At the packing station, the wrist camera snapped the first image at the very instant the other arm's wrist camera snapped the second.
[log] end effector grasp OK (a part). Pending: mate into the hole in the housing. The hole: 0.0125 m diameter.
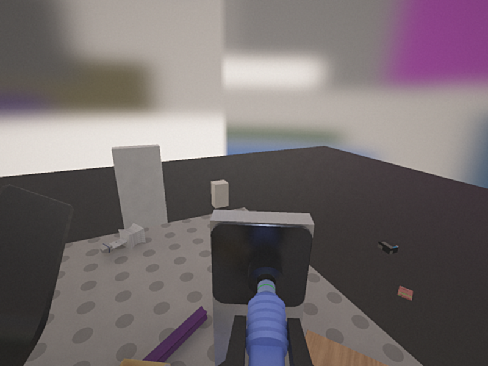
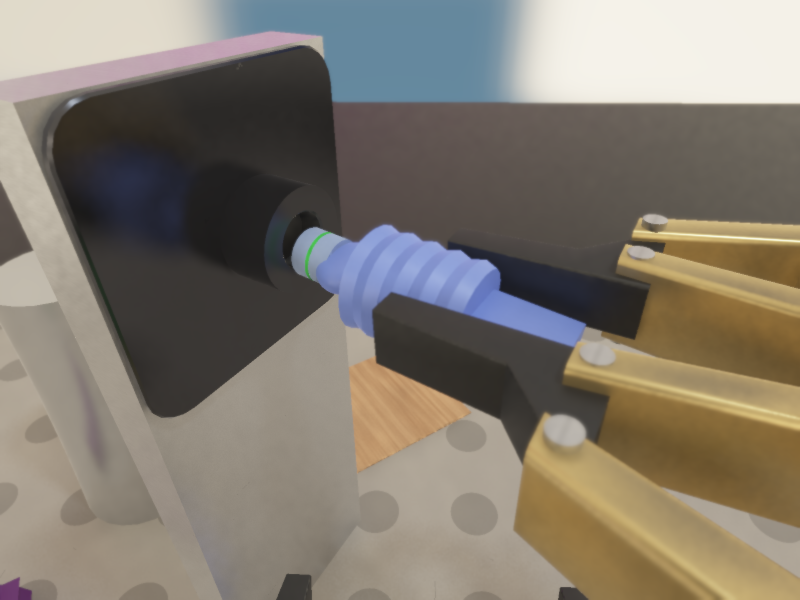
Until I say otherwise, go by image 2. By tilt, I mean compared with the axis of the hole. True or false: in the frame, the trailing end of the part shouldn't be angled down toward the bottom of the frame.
True
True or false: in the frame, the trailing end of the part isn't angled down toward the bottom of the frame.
False
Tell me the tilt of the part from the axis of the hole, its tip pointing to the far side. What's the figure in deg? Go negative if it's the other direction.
-2
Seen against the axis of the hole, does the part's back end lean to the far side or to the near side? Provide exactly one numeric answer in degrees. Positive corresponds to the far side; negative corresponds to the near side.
2
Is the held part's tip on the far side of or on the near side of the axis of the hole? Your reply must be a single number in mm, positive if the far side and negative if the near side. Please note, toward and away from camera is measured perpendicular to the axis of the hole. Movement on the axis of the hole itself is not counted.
1.7
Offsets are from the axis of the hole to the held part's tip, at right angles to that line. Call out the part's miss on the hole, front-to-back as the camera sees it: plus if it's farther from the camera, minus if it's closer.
+1.7 mm
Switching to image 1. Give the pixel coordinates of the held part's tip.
(266, 285)
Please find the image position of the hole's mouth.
(266, 282)
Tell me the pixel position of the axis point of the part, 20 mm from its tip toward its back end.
(266, 313)
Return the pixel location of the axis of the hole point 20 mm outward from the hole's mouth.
(266, 307)
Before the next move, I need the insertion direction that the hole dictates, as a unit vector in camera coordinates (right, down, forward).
[0.04, -0.34, 0.94]
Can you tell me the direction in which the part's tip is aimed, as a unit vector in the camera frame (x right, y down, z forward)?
[0.06, -0.40, 0.92]
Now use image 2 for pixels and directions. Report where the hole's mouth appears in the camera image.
(303, 240)
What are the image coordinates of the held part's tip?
(307, 250)
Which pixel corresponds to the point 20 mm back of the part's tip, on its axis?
(383, 282)
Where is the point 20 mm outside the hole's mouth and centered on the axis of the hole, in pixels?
(381, 265)
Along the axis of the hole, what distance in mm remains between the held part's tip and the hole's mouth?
0.5 mm
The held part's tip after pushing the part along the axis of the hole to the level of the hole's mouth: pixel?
(306, 250)
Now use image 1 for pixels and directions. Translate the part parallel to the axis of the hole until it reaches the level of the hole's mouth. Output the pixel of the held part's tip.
(266, 285)
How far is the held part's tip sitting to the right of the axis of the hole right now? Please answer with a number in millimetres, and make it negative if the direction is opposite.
0.1
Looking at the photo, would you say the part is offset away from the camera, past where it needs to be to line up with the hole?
Yes
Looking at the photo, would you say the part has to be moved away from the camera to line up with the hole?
No
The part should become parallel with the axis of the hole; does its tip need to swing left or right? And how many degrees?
1° left
